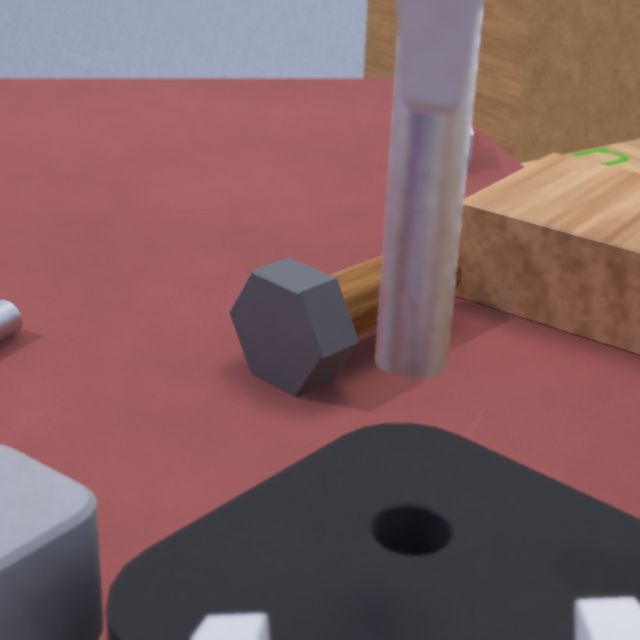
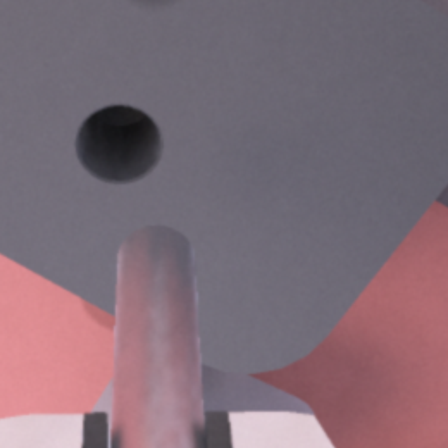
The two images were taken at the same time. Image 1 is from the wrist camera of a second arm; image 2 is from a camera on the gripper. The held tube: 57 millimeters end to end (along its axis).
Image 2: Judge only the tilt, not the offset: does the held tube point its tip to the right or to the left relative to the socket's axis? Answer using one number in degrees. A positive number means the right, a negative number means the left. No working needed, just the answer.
1
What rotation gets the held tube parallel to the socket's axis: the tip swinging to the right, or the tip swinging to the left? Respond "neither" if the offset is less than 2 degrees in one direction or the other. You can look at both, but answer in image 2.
neither
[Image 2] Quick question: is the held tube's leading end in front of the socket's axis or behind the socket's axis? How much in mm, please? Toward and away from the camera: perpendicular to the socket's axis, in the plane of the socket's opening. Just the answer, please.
2 mm behind
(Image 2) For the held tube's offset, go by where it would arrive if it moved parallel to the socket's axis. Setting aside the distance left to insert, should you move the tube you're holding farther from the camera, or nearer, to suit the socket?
Nearer
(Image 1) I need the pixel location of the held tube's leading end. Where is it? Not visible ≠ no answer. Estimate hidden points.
(411, 361)
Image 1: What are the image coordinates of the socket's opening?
(412, 528)
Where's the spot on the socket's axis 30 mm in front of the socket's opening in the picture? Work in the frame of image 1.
(430, 323)
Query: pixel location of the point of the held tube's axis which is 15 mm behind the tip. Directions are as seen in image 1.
(421, 242)
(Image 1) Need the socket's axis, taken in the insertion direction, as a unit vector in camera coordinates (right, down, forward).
[-0.08, 0.90, 0.43]
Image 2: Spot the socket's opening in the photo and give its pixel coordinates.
(119, 144)
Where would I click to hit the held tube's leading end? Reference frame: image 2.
(156, 259)
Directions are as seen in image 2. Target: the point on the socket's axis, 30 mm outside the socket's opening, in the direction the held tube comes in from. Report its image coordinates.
(119, 260)
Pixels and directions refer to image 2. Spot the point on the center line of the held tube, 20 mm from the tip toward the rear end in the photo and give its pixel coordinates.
(157, 358)
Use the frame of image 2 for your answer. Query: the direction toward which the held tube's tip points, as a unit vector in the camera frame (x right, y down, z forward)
[0.03, -0.38, 0.93]
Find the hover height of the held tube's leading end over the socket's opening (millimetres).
27
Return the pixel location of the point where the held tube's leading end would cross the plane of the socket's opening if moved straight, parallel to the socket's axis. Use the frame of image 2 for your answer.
(151, 156)
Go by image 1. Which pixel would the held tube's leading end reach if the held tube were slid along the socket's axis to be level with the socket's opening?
(396, 546)
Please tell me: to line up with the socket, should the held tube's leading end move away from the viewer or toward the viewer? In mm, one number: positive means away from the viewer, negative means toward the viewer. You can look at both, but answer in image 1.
4
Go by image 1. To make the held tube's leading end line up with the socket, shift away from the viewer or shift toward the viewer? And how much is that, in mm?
4 mm away
